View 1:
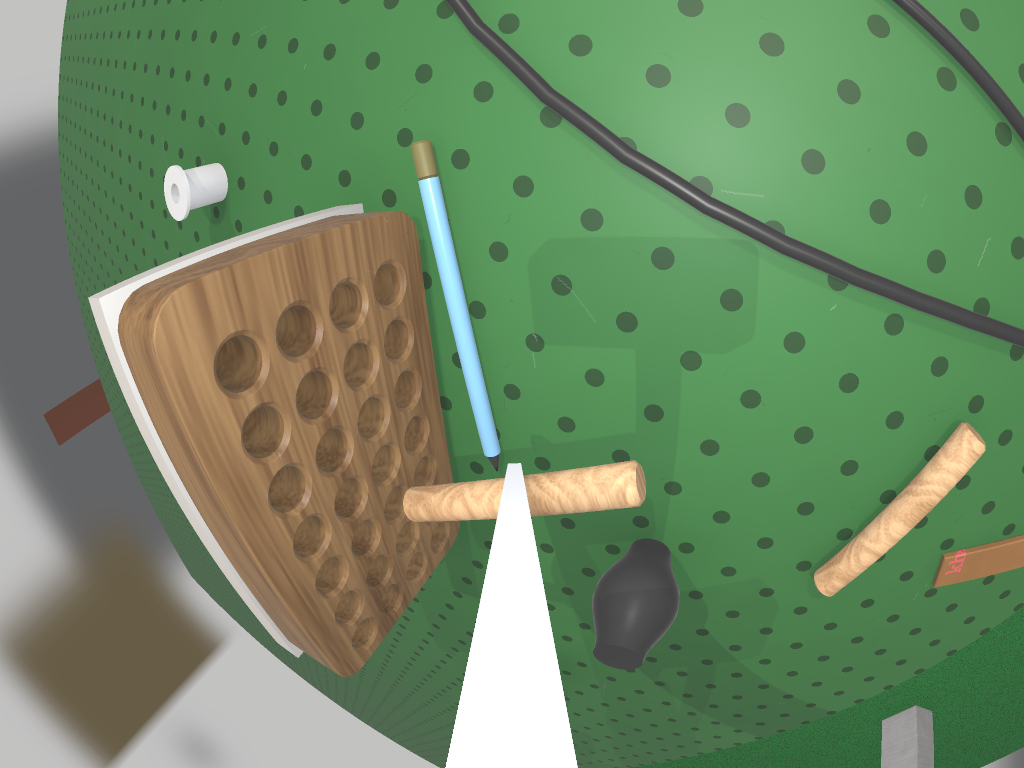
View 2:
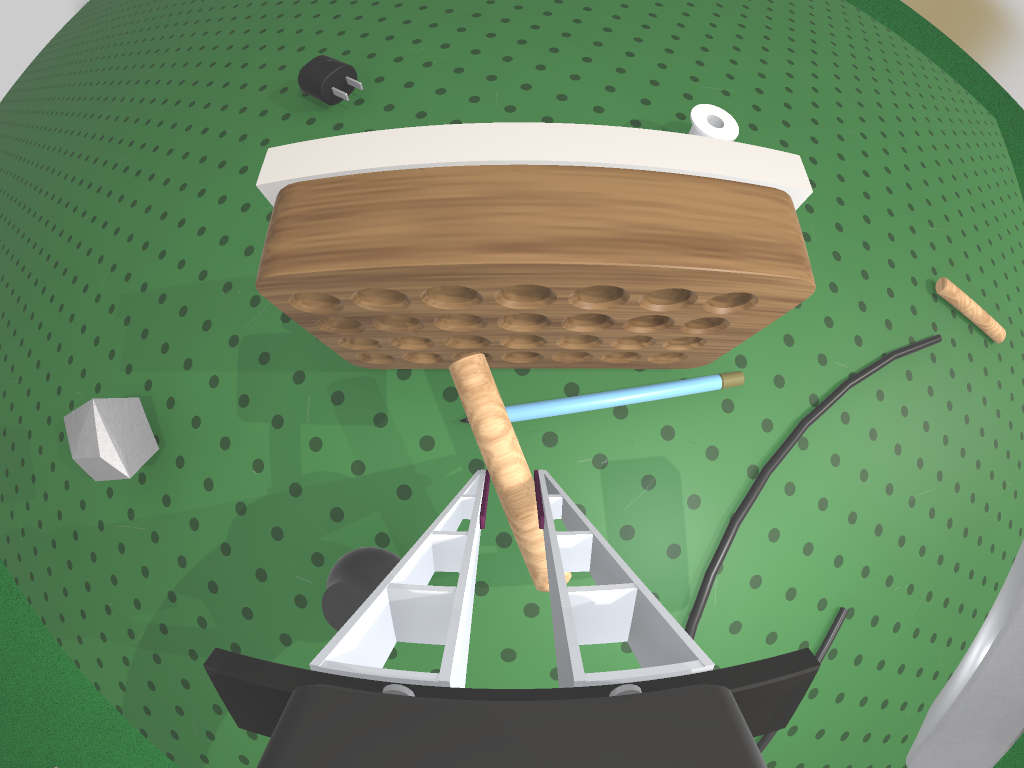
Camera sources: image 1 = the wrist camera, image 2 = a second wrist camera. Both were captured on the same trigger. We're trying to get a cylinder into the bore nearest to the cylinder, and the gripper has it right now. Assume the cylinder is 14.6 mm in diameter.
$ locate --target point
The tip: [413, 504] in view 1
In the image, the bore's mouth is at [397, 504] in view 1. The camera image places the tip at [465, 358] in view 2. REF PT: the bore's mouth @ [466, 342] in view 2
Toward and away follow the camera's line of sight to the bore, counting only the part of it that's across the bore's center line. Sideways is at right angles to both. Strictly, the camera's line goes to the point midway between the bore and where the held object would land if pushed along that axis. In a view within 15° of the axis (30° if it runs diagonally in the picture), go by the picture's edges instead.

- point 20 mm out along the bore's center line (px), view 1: [438, 519]
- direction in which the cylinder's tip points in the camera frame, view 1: [-0.86, 0.20, 0.47]
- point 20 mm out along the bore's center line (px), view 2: [465, 394]
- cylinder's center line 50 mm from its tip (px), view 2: [513, 480]
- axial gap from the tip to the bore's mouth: 0.53 cm
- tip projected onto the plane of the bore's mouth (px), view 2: [465, 345]
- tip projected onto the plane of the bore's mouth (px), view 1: [403, 500]
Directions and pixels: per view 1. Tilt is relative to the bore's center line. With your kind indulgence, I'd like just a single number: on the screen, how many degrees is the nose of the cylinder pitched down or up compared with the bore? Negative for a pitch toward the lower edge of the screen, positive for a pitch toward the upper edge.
-16°
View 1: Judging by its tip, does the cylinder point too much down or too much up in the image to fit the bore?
down
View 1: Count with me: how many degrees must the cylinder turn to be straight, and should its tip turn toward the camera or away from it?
15 degrees, toward the camera.
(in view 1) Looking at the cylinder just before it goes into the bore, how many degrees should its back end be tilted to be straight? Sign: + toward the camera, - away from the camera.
-15°
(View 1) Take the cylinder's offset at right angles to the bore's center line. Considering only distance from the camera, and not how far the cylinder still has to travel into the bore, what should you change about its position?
Move it closer to the camera
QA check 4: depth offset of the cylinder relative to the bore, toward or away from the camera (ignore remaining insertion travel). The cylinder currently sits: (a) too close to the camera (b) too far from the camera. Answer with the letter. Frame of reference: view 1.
b
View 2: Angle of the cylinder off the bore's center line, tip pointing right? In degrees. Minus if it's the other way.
-22
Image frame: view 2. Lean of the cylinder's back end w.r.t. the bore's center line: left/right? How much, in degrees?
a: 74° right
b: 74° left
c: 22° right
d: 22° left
c
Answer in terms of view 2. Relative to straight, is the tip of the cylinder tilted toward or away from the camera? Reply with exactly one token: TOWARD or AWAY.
TOWARD
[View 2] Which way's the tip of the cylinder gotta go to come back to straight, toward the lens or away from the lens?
Away
